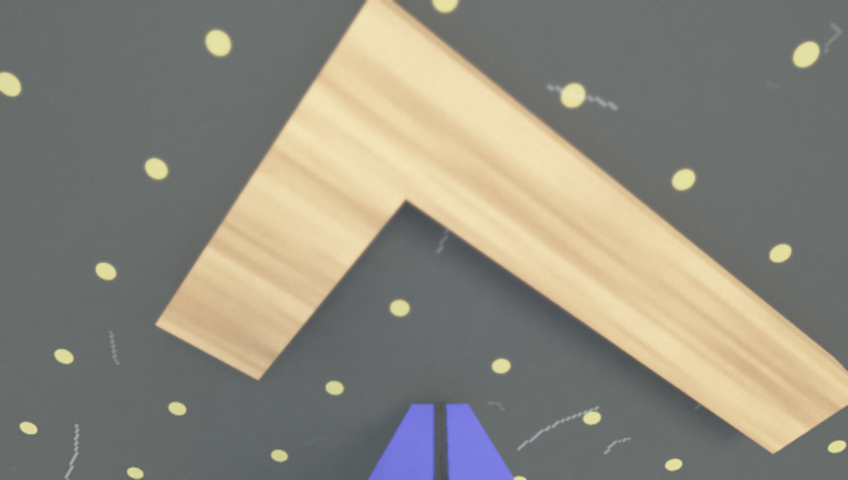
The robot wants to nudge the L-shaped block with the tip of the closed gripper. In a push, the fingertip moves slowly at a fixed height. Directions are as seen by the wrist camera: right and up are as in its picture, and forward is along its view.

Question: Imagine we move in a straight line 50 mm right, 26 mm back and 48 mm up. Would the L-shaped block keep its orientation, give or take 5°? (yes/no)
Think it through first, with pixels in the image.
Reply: The push goes from (440, 417) to (733, 185).
In the image, it goes mostly right.
The center of mass is at (509, 255).
The push's line passes below the center of mass.
Pushing right, below the center of mass, turns it counterclockwise.
Answer: no

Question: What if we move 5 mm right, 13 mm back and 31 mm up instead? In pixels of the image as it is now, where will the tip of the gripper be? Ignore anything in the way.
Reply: (468, 279)
